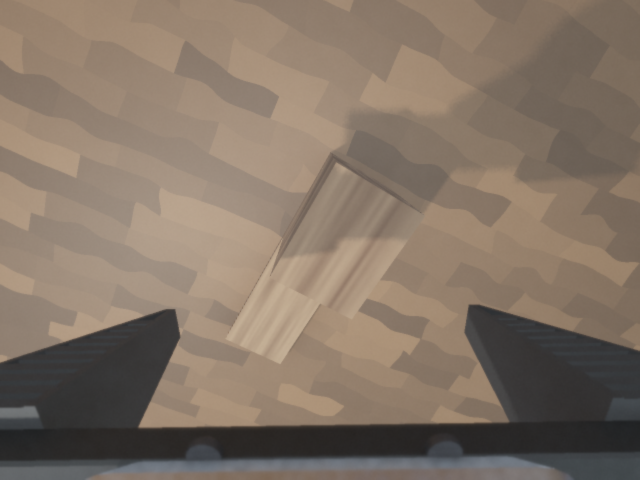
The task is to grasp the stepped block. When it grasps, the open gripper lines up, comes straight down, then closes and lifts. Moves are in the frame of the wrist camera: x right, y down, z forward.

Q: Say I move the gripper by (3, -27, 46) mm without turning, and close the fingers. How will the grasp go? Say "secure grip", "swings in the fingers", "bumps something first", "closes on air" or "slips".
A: secure grip
